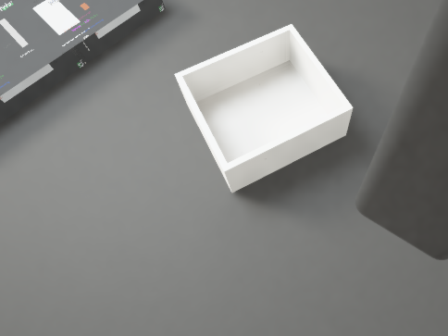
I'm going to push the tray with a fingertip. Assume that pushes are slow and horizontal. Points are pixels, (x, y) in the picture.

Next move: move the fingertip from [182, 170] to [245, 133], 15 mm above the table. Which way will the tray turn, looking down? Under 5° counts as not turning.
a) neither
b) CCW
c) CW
b
